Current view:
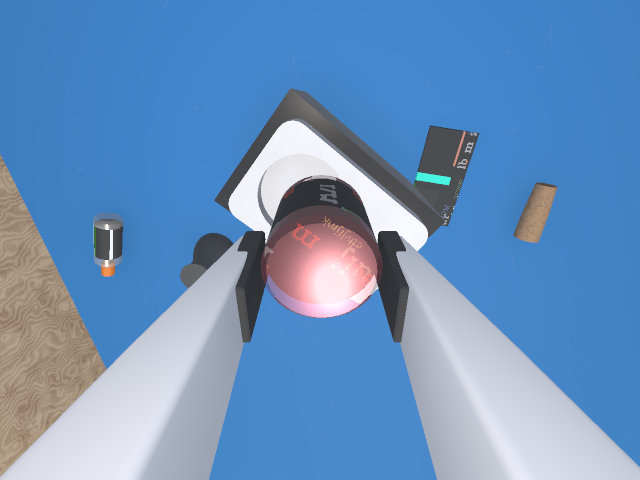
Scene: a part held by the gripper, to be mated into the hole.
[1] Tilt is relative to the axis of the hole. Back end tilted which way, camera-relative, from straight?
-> Away from the camera.
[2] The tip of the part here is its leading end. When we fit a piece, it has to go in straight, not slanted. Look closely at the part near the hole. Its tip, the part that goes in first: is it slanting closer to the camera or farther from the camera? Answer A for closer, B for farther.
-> A
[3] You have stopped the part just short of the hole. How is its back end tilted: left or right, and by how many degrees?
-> Right, 3°
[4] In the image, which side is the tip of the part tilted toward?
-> Left
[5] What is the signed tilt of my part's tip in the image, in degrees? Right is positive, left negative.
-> -3°
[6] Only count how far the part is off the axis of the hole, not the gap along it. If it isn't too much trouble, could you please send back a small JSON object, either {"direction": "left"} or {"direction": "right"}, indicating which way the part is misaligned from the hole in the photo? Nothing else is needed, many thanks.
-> {"direction": "right"}
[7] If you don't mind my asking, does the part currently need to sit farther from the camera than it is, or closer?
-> closer
